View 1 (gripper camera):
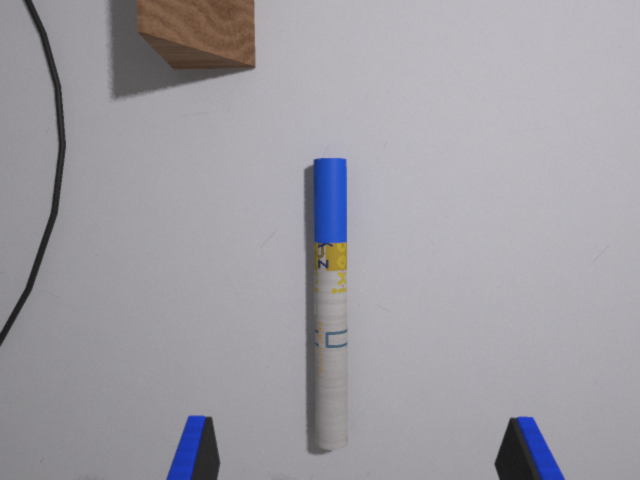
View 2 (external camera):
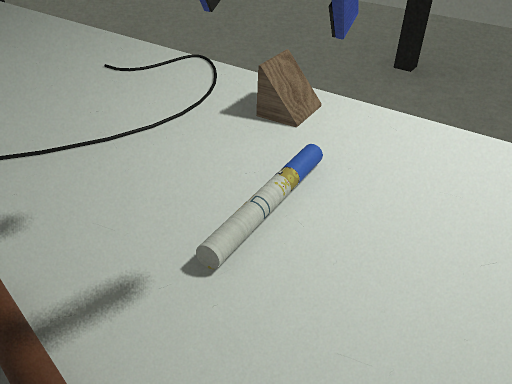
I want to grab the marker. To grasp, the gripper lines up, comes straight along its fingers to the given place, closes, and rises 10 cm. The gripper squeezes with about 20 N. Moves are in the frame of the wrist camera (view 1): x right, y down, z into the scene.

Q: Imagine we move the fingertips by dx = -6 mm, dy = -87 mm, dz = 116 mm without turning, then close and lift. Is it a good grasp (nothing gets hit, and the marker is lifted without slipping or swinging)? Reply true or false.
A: true

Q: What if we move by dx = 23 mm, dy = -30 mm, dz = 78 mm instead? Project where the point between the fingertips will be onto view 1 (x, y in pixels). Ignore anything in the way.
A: (401, 285)

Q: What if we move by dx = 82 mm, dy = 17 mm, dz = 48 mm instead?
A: (590, 432)

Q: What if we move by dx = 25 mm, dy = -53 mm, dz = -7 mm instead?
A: (472, 217)

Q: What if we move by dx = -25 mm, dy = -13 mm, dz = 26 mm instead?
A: (267, 359)

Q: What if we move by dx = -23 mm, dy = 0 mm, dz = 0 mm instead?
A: (264, 440)
